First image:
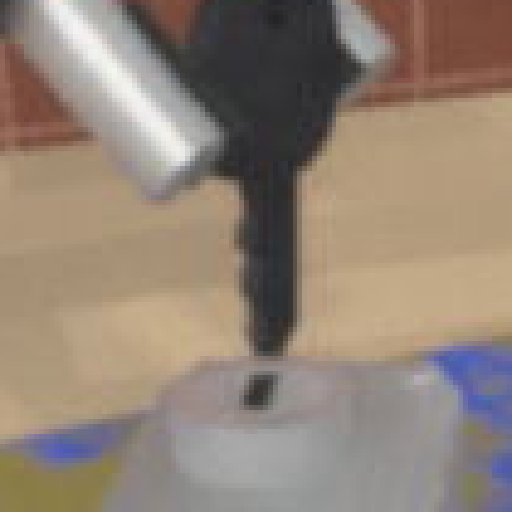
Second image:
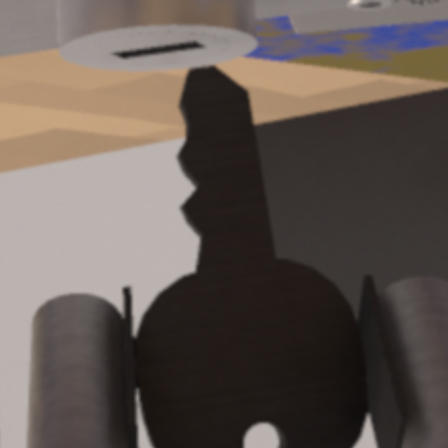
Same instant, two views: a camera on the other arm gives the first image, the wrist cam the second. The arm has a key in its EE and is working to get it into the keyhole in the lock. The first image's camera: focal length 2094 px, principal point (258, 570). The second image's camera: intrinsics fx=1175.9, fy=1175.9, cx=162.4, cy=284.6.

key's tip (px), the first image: (268, 354)
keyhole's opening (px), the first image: (260, 390)
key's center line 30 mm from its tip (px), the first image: (265, 74)
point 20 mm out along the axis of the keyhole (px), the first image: (249, 213)
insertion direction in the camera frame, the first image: [0.06, 0.87, 0.49]
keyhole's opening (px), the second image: (158, 49)
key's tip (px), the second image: (200, 69)
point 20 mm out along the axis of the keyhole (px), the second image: (168, 252)
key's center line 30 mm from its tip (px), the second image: (250, 375)
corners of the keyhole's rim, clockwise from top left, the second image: (109, 52), (195, 40), (207, 47), (123, 58)
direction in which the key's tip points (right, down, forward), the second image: [-0.16, -0.99, 0.04]
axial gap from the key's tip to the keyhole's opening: 2 mm
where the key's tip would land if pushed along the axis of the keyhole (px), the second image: (198, 44)
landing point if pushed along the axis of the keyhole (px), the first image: (269, 374)
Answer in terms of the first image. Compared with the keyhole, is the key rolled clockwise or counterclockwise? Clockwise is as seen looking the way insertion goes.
clockwise
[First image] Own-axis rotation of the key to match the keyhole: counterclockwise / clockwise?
counterclockwise
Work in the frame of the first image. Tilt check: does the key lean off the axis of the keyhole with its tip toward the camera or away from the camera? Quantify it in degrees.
toward, 6°
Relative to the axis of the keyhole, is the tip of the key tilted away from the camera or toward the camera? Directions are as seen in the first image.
toward
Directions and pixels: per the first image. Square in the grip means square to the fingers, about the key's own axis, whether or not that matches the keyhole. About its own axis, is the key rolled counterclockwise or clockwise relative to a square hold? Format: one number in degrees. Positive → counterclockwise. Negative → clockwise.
-4
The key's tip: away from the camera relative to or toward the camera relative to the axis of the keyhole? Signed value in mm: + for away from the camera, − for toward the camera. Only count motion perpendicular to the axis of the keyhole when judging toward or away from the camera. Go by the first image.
4
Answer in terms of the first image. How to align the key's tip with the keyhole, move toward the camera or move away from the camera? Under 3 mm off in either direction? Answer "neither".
toward
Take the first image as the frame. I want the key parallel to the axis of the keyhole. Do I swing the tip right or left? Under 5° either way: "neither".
neither
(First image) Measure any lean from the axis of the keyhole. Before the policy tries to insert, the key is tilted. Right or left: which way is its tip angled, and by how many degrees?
Left, 3 degrees
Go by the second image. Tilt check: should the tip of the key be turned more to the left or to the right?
right
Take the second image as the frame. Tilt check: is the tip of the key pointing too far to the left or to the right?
left
